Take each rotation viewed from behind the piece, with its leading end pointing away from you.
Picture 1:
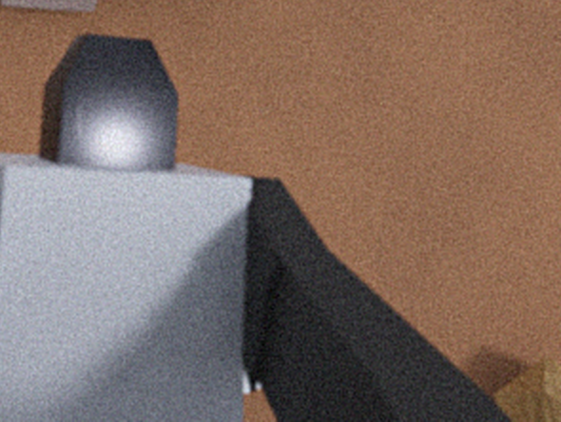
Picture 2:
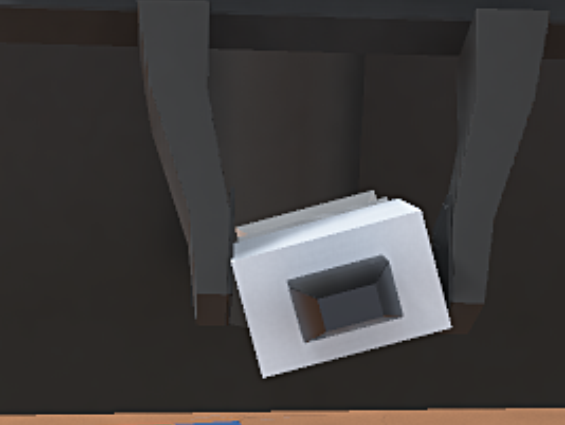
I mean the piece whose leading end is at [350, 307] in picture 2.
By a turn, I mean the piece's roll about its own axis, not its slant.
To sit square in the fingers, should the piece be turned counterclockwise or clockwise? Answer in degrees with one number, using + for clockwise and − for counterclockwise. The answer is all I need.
-17
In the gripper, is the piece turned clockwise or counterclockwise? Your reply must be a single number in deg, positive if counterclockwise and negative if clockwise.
-17
